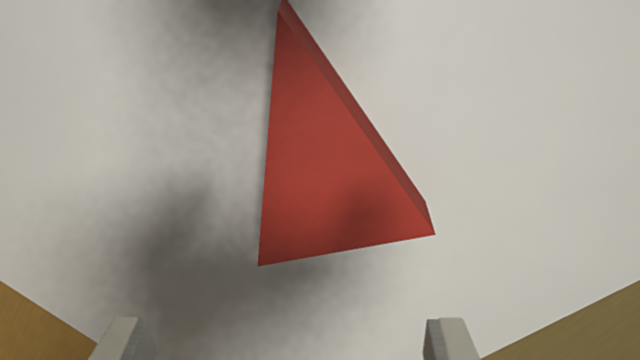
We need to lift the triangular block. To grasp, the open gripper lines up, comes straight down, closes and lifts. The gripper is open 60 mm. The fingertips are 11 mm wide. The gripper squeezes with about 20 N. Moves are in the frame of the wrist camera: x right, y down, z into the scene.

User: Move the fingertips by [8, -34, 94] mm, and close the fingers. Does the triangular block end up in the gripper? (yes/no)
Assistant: no

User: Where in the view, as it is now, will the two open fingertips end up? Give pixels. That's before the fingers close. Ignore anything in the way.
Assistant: [250, 181] and [395, 180]

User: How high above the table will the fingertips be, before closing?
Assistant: 15 mm
